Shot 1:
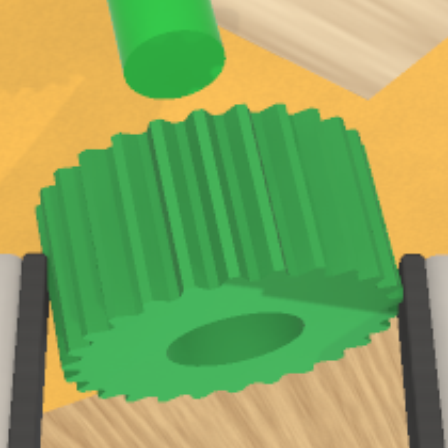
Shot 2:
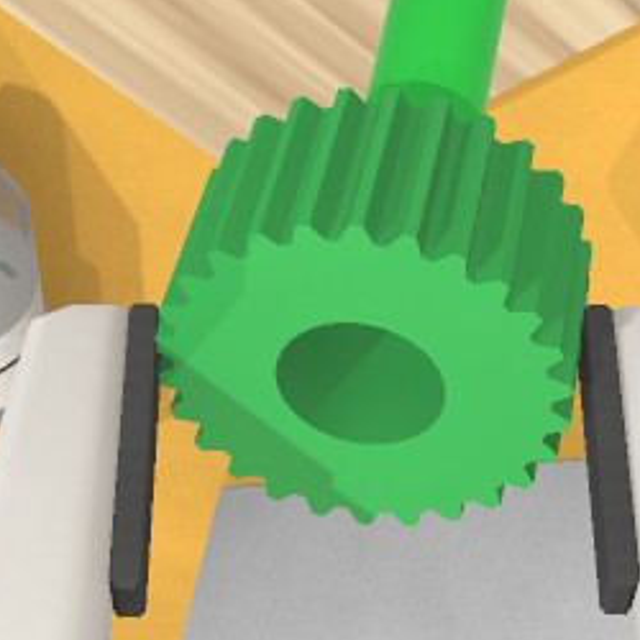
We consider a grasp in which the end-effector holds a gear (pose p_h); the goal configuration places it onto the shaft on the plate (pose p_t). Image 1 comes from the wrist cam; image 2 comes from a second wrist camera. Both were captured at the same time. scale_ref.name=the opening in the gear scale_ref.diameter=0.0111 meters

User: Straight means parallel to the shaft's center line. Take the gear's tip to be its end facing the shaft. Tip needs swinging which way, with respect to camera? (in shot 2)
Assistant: Toward the camera.
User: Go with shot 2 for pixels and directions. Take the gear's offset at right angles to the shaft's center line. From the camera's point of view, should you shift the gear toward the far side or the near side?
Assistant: The far side
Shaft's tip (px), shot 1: (174, 65)
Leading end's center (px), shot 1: (202, 185)
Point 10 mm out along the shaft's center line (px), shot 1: (197, 156)
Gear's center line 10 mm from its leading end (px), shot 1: (226, 297)
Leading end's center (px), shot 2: (395, 244)
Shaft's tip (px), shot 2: (422, 120)
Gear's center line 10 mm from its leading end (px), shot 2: (370, 345)
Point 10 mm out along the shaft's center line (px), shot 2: (399, 228)
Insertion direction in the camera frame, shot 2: [0.16, -0.77, 0.62]
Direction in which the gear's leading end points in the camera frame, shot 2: [0.15, -0.63, 0.76]
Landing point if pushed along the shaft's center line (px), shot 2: (423, 111)
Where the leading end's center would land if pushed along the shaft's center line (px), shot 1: (174, 74)
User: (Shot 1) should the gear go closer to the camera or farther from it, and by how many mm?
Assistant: closer to the camera, 1 mm
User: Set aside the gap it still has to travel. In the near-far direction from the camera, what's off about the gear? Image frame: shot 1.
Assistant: It's too far from the camera.
